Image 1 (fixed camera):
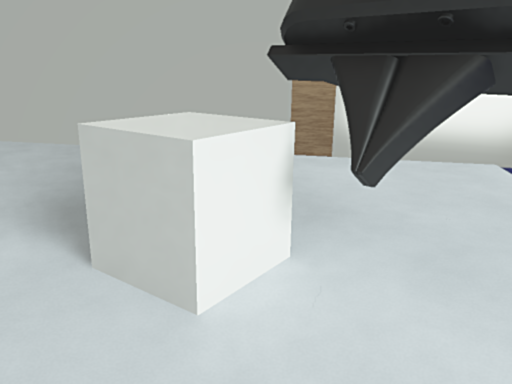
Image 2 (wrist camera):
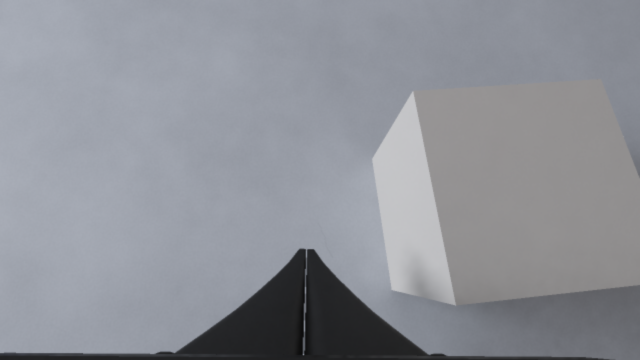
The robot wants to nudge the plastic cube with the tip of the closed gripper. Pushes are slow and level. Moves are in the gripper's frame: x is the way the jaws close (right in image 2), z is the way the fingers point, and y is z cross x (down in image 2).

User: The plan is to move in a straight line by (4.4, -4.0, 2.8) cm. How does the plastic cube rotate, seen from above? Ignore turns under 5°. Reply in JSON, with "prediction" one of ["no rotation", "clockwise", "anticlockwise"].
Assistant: {"prediction": "clockwise"}
